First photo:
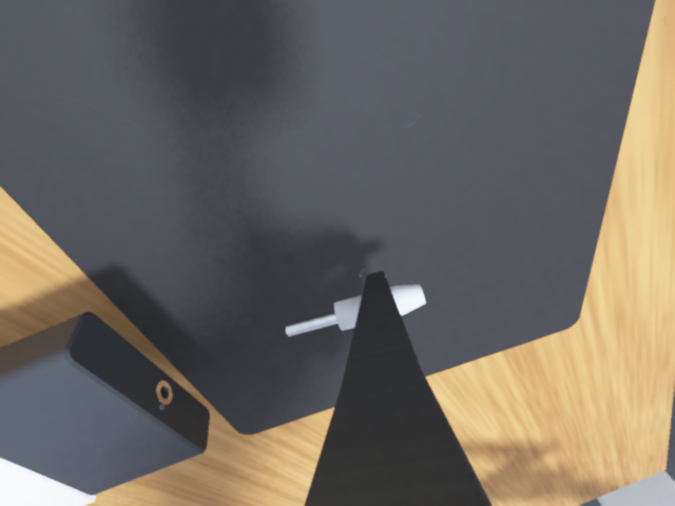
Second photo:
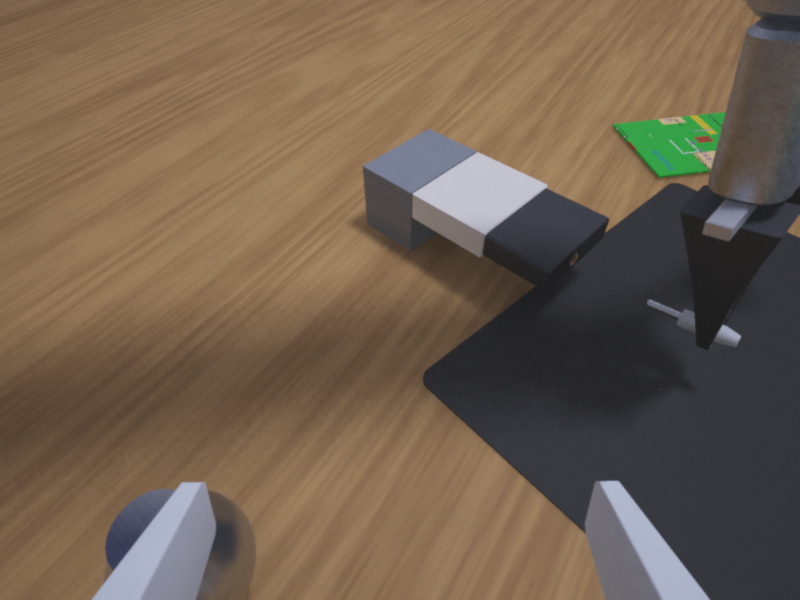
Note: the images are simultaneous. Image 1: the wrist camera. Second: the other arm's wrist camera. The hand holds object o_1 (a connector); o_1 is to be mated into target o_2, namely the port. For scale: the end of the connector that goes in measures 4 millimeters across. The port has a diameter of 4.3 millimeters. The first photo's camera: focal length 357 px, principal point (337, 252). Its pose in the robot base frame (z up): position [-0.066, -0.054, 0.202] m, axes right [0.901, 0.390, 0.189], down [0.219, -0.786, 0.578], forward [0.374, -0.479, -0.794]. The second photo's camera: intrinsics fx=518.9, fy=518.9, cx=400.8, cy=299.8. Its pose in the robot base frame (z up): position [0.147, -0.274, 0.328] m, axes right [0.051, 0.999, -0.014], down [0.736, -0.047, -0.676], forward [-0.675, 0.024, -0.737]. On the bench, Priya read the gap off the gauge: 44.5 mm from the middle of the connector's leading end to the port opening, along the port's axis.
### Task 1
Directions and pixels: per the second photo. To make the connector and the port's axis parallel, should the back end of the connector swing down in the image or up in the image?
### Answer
down
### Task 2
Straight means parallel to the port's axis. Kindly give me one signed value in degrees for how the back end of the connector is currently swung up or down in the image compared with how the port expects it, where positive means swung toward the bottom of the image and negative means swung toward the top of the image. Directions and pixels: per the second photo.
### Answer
-5°
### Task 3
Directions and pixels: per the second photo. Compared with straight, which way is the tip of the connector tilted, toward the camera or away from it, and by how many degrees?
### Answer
Away from the camera, 6°
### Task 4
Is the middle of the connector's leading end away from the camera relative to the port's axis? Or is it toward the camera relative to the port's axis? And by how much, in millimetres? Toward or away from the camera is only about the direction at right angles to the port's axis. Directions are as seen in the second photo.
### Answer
4.0 mm away
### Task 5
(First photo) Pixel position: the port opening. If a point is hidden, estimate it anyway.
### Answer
(164, 392)
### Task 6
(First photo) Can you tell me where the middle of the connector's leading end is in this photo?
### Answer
(286, 330)
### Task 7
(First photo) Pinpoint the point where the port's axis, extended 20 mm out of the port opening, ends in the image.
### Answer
(220, 370)
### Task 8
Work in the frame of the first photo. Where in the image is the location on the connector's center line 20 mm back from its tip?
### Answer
(344, 314)
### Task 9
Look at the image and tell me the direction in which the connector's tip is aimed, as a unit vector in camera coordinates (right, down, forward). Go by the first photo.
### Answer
[-0.95, 0.28, 0.15]
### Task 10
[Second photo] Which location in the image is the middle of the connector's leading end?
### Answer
(647, 302)
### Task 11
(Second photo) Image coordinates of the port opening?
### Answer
(573, 259)
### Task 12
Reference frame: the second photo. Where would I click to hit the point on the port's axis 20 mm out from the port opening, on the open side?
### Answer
(605, 276)
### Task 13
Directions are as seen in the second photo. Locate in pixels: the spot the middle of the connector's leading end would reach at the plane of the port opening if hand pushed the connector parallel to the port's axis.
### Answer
(574, 263)
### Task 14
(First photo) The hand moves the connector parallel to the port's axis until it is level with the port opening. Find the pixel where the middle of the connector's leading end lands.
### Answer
(163, 379)
